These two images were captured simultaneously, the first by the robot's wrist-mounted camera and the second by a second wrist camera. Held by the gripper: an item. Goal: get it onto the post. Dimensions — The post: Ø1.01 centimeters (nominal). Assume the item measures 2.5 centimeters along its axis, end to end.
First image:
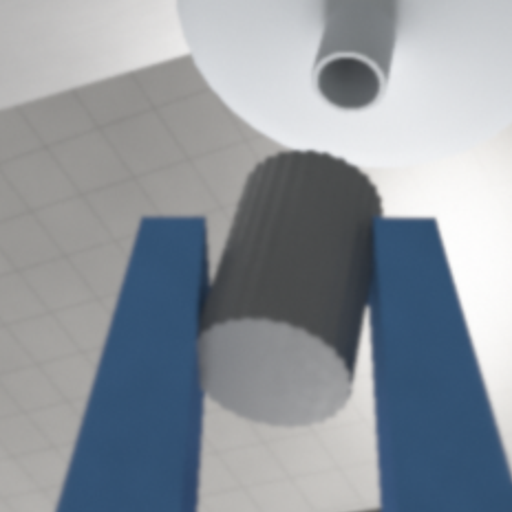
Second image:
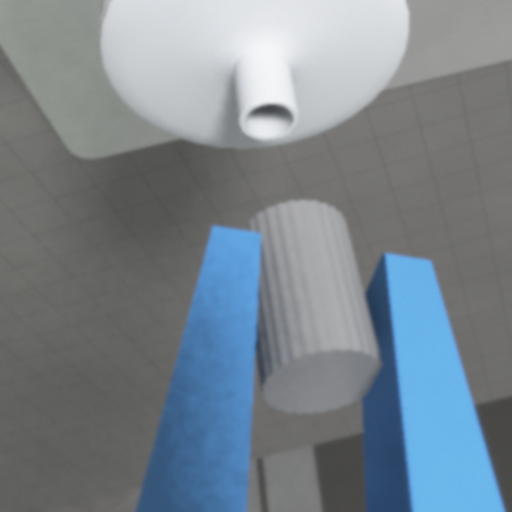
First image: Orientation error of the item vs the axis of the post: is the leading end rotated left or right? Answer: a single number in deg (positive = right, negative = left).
0
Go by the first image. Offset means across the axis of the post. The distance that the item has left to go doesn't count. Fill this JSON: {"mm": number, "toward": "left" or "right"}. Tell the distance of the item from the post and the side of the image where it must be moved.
{"mm": 0.9, "toward": "right"}
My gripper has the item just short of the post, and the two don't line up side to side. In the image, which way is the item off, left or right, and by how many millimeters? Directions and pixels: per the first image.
Left, 0.9 mm
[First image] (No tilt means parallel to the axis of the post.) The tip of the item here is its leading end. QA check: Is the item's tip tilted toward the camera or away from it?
The tip is tilted 3° toward the camera.
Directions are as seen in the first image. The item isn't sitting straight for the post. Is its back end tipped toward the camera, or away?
Away
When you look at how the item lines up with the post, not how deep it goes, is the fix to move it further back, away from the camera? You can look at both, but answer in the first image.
No
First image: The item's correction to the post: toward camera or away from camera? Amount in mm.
Toward camera, 0.8 mm.
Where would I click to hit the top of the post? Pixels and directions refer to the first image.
[348, 83]
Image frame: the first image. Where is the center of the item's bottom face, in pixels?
[313, 202]
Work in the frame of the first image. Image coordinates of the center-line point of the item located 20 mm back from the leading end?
[278, 339]
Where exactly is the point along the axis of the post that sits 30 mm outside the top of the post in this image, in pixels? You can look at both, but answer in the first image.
[313, 235]
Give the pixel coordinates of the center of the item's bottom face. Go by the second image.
[293, 234]
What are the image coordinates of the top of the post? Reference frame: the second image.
[269, 121]
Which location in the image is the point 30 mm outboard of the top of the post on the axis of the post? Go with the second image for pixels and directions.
[291, 272]
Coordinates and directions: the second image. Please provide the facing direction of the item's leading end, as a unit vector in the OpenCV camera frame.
[-0.17, -0.69, 0.70]
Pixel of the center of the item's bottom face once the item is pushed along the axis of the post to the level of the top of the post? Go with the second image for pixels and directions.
[275, 118]
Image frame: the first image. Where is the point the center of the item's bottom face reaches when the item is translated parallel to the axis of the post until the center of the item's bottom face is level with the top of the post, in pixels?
[341, 86]
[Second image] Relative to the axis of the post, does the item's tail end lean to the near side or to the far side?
near side
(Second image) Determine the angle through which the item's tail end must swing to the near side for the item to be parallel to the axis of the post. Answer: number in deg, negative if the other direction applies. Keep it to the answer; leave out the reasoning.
-3
